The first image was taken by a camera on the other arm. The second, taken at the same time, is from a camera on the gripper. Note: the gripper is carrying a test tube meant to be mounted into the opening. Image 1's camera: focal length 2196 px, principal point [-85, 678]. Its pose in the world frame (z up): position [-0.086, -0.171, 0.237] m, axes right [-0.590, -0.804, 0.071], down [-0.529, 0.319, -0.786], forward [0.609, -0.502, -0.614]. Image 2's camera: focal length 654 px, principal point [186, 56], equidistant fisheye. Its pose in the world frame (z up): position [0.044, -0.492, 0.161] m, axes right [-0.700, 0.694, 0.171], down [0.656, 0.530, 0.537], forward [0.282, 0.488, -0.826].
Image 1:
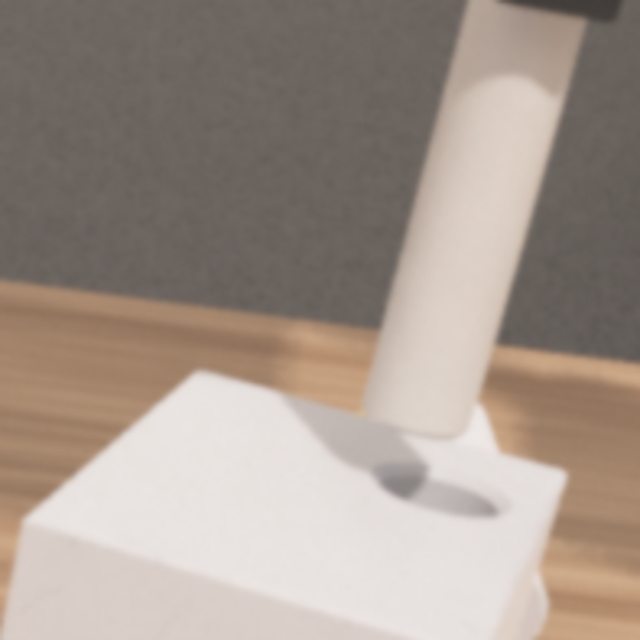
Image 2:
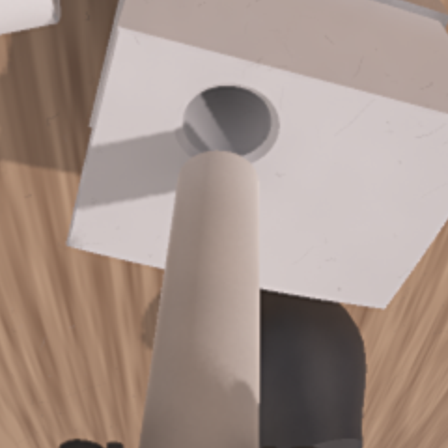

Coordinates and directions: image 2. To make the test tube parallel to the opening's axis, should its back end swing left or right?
Right
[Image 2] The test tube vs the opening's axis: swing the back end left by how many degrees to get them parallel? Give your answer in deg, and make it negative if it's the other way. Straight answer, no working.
-1.9
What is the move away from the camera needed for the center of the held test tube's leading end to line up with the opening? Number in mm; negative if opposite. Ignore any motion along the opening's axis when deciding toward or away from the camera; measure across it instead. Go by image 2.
-6
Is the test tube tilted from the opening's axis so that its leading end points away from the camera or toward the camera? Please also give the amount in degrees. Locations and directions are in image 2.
0.4 degrees away
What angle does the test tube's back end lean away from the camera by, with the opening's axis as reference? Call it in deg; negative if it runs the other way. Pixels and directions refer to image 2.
-0.4
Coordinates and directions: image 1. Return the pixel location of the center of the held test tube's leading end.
[413, 423]
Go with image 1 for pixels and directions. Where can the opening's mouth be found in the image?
[441, 489]
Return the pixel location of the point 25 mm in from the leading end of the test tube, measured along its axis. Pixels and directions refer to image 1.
[457, 262]
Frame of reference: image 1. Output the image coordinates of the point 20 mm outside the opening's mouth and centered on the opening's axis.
[477, 365]
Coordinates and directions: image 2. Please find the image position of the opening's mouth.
[226, 127]
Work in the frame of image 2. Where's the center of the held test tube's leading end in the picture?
[218, 179]
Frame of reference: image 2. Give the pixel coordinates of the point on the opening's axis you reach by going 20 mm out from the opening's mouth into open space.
[227, 191]
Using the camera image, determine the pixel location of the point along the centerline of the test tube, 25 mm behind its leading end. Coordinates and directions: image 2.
[212, 271]
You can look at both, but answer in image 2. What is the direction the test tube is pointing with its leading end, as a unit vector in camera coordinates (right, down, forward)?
[0.08, -0.49, 0.87]
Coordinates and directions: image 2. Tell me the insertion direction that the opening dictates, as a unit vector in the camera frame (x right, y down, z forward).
[0.05, -0.49, 0.87]
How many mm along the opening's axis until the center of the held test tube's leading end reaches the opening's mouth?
9 mm
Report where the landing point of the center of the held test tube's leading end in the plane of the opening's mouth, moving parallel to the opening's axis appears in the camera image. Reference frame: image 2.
[218, 152]
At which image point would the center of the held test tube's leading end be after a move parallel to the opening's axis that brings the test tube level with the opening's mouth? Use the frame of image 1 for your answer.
[398, 478]
